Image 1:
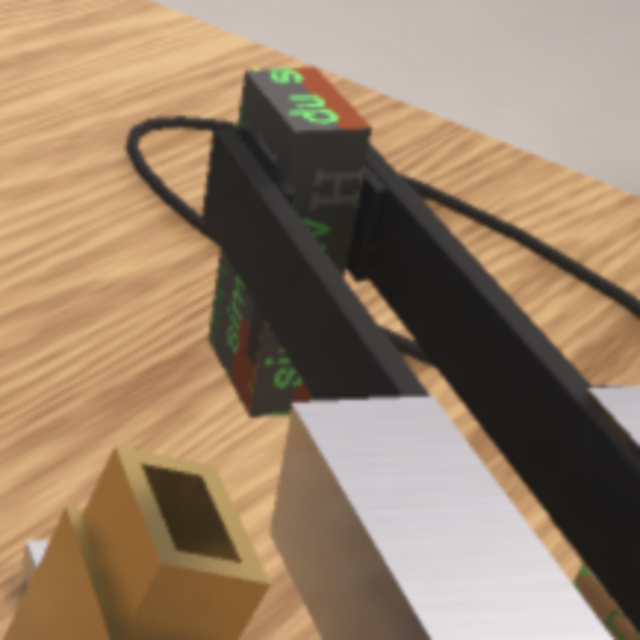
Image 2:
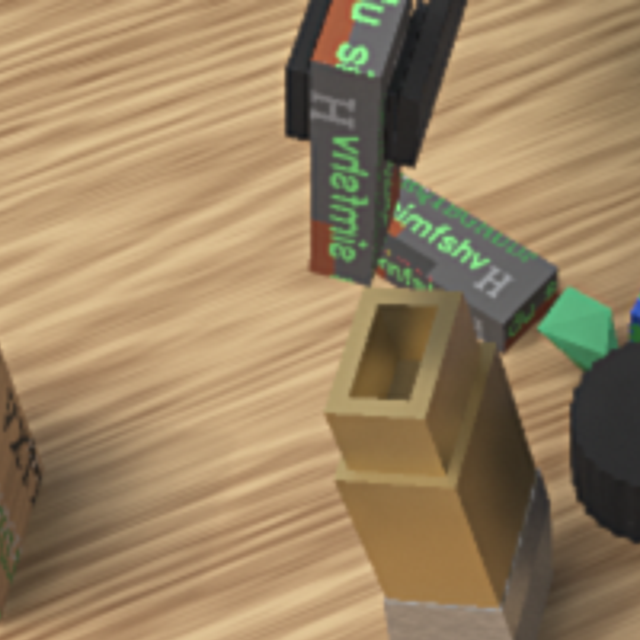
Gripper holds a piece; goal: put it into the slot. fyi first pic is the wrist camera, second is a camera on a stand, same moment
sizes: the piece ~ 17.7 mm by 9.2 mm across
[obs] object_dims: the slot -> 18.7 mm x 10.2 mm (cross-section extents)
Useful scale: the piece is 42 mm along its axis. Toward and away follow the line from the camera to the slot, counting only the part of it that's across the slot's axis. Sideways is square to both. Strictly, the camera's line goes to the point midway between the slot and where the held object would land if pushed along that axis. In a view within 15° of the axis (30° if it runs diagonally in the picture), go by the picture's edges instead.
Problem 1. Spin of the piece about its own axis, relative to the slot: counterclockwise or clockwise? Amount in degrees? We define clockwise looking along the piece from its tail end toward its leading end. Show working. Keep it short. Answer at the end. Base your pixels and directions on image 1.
Across its leading end, its midline runs from [227, 377] to [293, 374]
Matched to the slot, that would run from [227, 377] to [293, 374]
So it's rolled about 0°
=> 0°
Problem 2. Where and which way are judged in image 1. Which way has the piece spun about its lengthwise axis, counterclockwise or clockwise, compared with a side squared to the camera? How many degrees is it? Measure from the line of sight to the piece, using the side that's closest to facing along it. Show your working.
Across its leading end, its midline runs from [227, 377] to [293, 374]
Square to the camera, that would run from [226, 369] to [295, 382]
So it's rolled about 24° counterclockwise
=> counterclockwise, 24°
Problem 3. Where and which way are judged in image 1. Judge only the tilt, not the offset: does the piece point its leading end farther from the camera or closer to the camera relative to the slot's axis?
farther
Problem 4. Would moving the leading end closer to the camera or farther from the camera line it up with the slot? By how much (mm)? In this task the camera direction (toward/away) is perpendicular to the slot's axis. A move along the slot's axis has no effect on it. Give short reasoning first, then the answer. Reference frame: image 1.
Image 1: leading end at [260, 375], slot at [189, 511]
Image 2: leading end at [355, 233], slot at [393, 351]
Let g be the gap along the axis, d the offset away from image 1's camera, and s the offset to the right in image 1
s ≈ -0.1 mm
In image 1 it looks 21.0 mm out along the axis: 0.84 g + 0.54 d = 21.0
In image 2 it looks 0.9 mm across the axis (right is positive): -0.89 d - 0.45 s = 0.9
Solving: g = 25.6 mm, d = -1.0 mm
=> farther, 1.0 mm
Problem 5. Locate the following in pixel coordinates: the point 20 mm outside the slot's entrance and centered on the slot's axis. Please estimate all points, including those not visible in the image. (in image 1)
[246, 404]
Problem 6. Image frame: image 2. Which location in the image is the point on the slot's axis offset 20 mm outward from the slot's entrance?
[360, 262]
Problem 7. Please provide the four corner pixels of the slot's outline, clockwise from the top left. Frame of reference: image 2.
[377, 303], [438, 306], [409, 401], [348, 397]
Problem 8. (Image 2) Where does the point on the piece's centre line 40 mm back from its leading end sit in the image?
[363, 30]
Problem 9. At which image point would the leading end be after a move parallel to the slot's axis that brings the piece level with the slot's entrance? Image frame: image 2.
[398, 347]
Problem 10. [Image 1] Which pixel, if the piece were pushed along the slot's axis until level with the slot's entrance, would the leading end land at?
[187, 514]
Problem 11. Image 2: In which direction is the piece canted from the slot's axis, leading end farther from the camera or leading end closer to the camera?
farther
